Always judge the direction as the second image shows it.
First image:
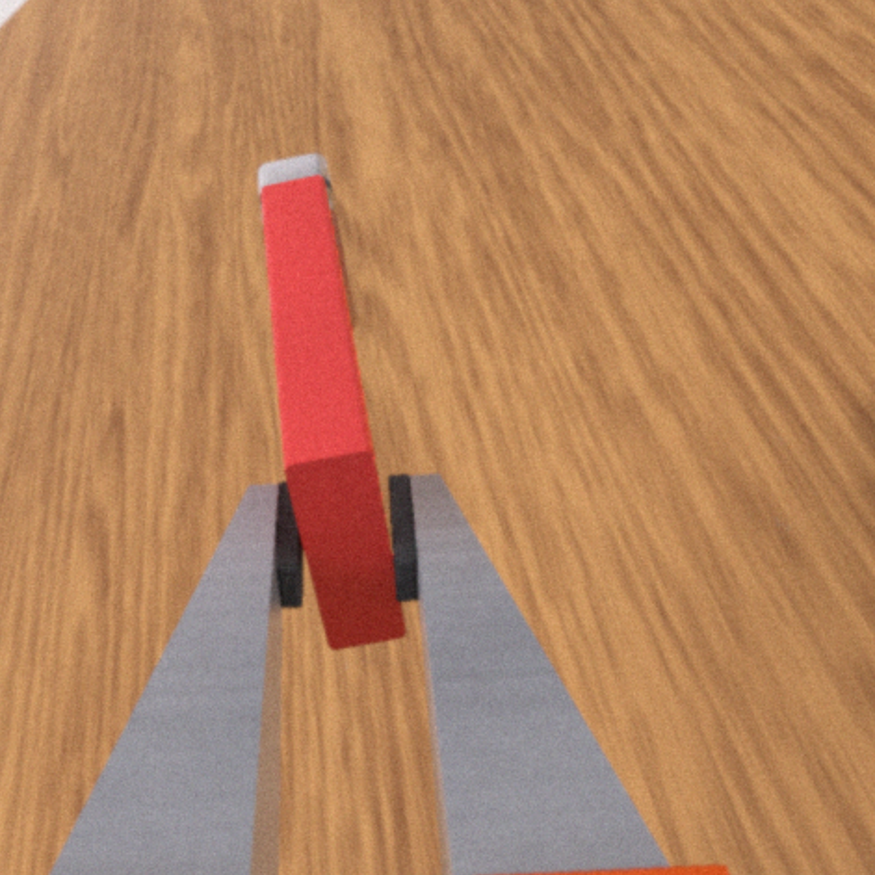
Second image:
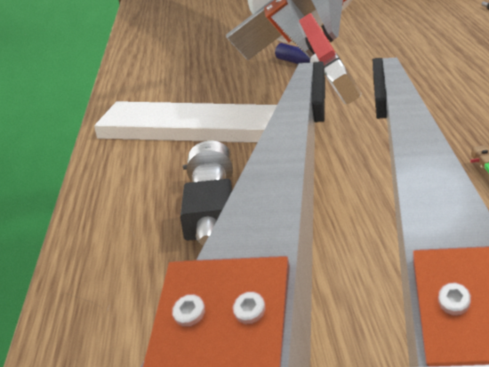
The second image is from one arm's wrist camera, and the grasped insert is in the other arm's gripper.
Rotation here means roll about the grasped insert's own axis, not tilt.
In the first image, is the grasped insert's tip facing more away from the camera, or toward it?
Away
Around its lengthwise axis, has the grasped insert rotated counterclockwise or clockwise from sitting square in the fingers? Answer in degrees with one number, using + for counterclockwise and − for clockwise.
-6
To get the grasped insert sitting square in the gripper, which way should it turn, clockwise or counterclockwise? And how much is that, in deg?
Counterclockwise, 6°
